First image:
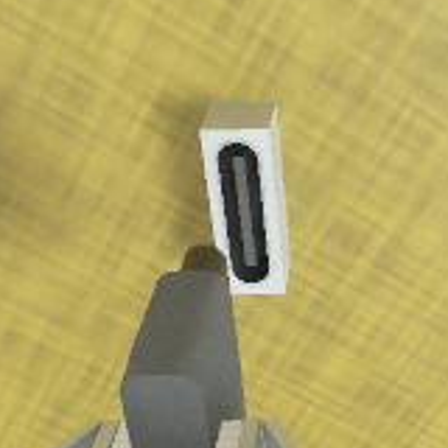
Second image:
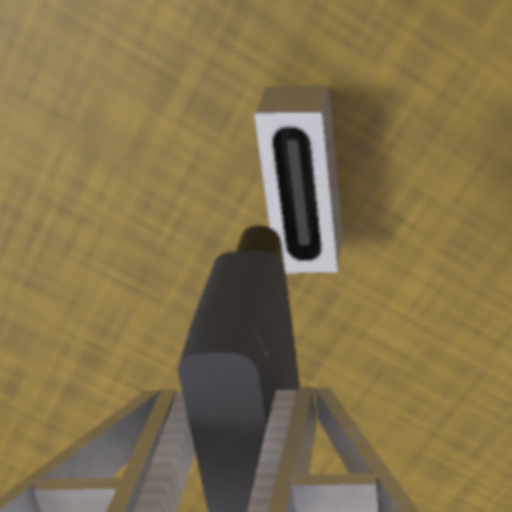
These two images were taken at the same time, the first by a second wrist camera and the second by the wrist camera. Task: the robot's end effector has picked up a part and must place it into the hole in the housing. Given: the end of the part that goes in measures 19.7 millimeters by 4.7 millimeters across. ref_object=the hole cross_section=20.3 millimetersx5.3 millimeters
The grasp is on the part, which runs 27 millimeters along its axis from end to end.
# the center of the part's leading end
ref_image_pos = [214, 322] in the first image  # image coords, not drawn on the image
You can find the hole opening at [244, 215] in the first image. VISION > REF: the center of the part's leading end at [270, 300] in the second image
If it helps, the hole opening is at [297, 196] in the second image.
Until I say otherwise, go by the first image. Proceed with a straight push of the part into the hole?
Yes. It's lined up and straight, so push it straight in.
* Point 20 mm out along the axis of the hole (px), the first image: [224, 286]
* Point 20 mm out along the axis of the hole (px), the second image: [279, 266]
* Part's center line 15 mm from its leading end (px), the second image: [250, 372]
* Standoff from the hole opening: 28.4 mm
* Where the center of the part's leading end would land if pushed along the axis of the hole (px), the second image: [298, 196]
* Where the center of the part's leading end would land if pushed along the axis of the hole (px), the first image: [244, 216]
